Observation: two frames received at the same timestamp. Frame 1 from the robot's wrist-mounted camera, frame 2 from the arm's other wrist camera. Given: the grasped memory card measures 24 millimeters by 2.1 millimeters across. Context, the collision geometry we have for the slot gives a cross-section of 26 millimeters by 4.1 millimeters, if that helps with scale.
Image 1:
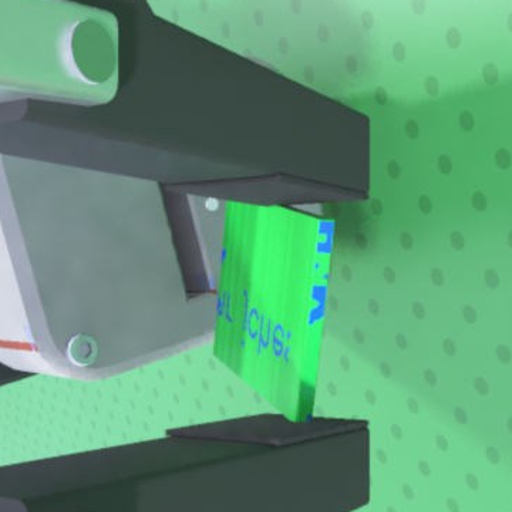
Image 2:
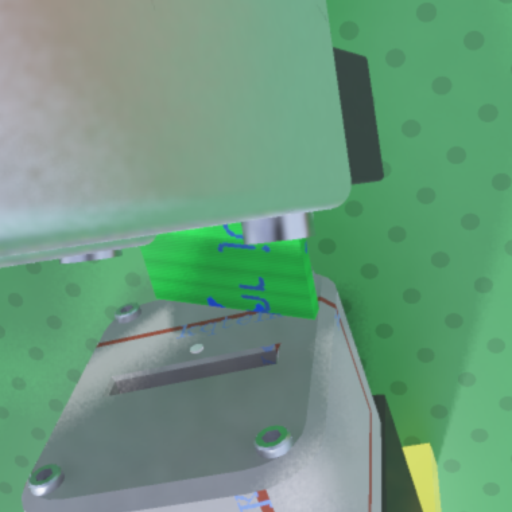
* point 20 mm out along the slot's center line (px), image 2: [143, 251]
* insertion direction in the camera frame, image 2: [0.33, 0.90, 0.27]
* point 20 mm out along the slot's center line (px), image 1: [249, 199]

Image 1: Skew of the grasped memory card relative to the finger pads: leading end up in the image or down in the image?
up
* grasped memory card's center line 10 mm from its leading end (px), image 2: [221, 250]

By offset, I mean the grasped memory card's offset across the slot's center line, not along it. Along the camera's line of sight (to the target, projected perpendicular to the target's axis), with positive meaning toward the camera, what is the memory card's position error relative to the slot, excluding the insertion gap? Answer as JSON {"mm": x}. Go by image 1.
{"mm": -1.5}

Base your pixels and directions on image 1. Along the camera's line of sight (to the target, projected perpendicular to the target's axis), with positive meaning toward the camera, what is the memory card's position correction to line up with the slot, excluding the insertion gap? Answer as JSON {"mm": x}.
{"mm": 1.5}
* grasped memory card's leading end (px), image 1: [226, 273]
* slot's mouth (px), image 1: [180, 212]
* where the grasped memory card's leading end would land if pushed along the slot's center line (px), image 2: [254, 356]
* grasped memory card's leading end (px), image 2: [235, 304]

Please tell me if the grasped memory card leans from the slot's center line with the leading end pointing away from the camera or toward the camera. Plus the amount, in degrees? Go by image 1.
away, 12.6°
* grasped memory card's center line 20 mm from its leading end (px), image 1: [277, 302]
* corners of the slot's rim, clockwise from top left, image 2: [113, 378], [276, 345], [273, 362], [106, 394]

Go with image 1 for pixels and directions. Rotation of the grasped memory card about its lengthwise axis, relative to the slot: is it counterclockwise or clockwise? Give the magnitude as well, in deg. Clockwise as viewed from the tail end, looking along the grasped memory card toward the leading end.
clockwise, 15.8°

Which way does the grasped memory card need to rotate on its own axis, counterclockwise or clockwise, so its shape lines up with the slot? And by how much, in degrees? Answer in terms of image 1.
counterclockwise, 15.8°
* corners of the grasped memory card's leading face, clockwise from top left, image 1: [227, 189], [241, 190], [226, 354], [212, 354]
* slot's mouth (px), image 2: [190, 370]
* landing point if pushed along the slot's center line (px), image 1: [198, 275]

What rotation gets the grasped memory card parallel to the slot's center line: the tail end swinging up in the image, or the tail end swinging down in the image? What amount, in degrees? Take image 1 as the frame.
up, 10.8°

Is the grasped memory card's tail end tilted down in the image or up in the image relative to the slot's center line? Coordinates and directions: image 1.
down
